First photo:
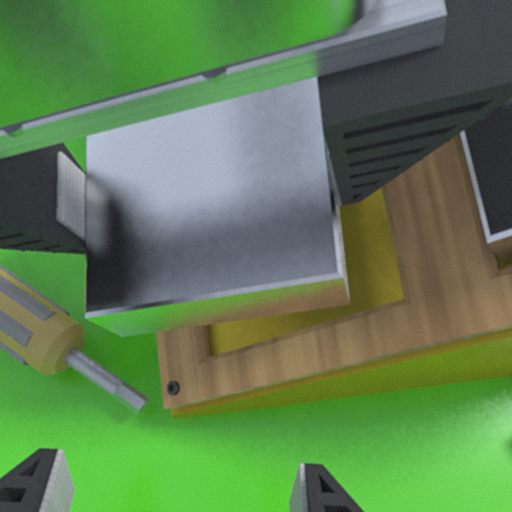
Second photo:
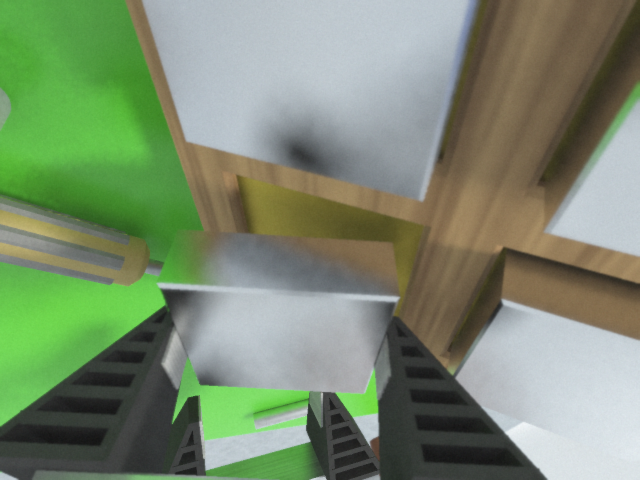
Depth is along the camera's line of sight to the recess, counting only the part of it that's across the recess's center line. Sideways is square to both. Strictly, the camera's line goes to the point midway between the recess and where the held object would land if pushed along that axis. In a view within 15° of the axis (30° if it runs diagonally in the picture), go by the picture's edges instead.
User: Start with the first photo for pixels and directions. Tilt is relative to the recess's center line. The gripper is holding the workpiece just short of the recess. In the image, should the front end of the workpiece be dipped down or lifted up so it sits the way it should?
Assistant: up
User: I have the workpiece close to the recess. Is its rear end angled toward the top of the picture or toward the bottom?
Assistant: Top
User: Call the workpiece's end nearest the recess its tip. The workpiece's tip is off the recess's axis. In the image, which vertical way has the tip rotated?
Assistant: Down
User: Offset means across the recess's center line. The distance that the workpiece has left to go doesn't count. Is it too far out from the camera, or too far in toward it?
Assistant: Too far out from the camera, 4.0 mm.
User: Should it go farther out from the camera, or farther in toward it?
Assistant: Farther in toward the camera, 4.0 mm.
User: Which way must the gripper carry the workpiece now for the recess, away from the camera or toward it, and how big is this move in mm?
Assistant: Toward the camera, 4.0 mm.
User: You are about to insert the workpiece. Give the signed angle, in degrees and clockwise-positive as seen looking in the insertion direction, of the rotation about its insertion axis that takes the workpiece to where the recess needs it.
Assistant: -3°
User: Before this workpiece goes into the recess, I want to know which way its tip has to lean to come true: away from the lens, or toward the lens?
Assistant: Toward the lens
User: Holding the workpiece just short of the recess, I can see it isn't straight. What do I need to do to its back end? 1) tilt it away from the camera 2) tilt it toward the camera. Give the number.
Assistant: 1
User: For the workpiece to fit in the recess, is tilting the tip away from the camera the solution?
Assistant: No
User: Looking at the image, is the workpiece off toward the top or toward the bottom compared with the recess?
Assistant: It's off toward the bottom of the image.
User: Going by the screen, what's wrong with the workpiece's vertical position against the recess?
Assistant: It's low
